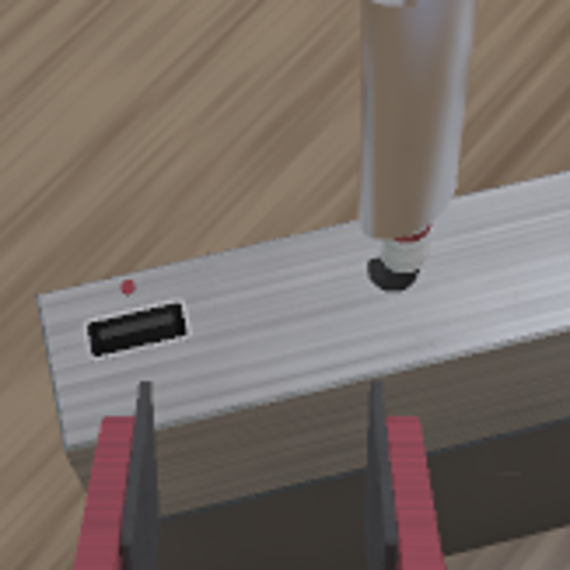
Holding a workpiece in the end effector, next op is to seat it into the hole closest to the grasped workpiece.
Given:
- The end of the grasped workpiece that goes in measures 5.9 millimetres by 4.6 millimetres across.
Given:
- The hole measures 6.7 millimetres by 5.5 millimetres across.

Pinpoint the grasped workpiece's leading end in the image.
(404, 252)
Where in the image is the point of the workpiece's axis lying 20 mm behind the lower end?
(409, 167)
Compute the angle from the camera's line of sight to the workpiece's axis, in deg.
27 degrees
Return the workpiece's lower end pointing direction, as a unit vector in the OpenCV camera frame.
[0.05, 0.42, 0.90]
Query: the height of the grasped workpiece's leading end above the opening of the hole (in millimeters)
11.2 mm
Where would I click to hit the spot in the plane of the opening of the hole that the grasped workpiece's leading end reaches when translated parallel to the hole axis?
(401, 292)
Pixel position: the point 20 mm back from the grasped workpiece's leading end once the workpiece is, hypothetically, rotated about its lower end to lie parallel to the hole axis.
(410, 167)
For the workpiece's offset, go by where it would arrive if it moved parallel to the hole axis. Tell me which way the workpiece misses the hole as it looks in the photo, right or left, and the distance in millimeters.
Right, 1.2 millimeters
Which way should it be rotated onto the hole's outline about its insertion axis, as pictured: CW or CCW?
CW
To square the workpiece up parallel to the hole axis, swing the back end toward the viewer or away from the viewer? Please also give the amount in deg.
0 degrees
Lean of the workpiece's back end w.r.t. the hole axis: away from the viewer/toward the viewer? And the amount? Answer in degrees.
0 degrees
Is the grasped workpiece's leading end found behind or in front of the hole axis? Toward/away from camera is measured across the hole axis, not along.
In front
